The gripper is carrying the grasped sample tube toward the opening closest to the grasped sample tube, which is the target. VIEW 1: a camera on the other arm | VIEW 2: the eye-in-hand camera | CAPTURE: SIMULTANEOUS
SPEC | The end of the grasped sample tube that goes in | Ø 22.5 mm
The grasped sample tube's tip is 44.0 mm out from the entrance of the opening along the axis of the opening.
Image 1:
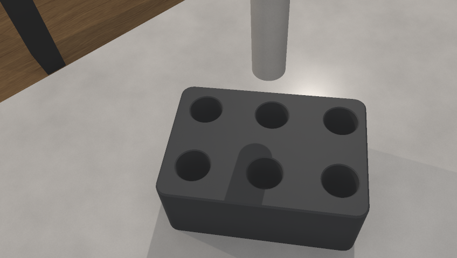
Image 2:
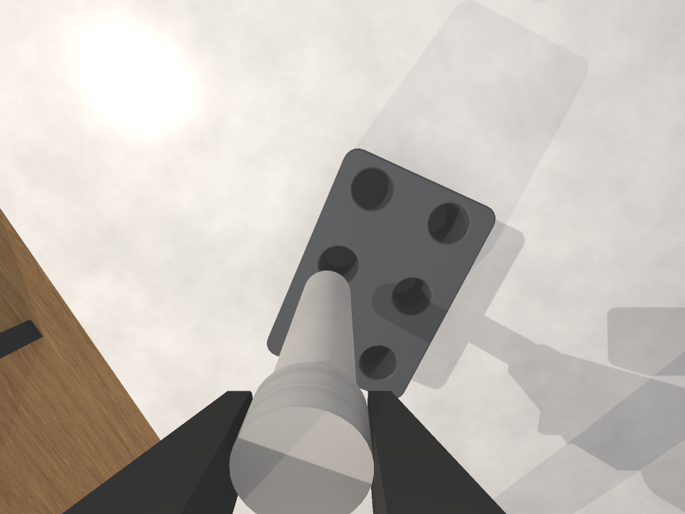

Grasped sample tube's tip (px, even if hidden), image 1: (268, 69)
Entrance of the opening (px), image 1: (272, 114)
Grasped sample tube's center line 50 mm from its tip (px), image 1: (269, 9)
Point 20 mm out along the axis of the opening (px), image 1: (272, 97)
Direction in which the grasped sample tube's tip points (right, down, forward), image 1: [0.06, 0.59, 0.81]
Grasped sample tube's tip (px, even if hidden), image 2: (327, 292)
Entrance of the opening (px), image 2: (338, 265)
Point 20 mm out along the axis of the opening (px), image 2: (338, 274)
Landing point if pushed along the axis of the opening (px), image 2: (330, 268)
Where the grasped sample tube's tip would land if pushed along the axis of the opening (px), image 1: (267, 110)
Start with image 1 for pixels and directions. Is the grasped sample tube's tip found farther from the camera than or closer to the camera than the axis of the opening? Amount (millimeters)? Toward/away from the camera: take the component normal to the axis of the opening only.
Farther, 4.2 mm
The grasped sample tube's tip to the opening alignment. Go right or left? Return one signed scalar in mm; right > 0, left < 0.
3.3
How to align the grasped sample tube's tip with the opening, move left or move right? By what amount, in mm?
Right, 3.3 mm
